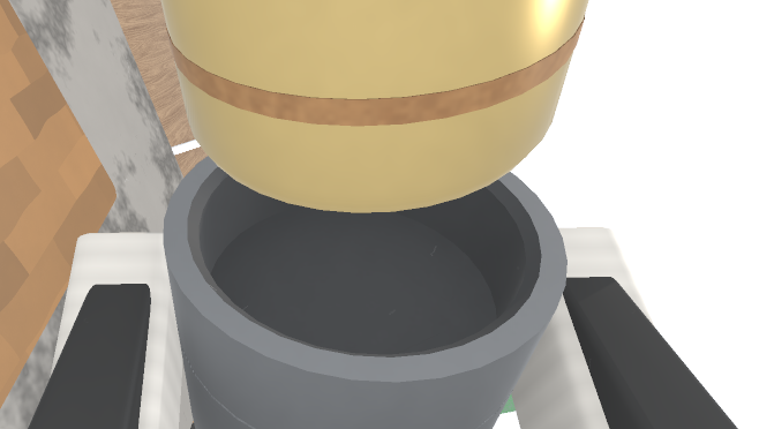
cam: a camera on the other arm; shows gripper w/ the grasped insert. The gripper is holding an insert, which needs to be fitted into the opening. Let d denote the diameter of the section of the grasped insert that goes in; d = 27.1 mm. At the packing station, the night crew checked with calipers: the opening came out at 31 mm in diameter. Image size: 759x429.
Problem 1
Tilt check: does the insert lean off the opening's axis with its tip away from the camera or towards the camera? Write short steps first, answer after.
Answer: If it were straight, the insert would be seen about 62° from end-on
It's seen about 60° from end-on
Its rear end leans 62 - 60 = 2° towards the camera, so its tip points away from the camera
Answer: Away
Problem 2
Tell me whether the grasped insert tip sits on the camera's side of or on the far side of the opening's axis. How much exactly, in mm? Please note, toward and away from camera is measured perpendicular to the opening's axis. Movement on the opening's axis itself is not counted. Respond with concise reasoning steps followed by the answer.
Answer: Tip at [363, 104], opening at [360, 217]
Gap along the axis ≈ 12.5 mm
Pushed straight in, it lands at [347, 227]
Its miss has a component of 11.4 px towards the camera
Scale that way ≈ 6.68 px/mm
Offset = 11.4 / 6.68 = 1.7 mm
Answer: Camera's side, 1.7 mm
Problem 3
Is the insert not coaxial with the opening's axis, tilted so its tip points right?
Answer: Yes
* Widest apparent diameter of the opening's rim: 332 px
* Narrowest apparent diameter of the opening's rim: 210 px
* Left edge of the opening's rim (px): [204, 197]
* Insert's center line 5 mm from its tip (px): [364, 42]
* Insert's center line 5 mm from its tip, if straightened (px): [371, 41]
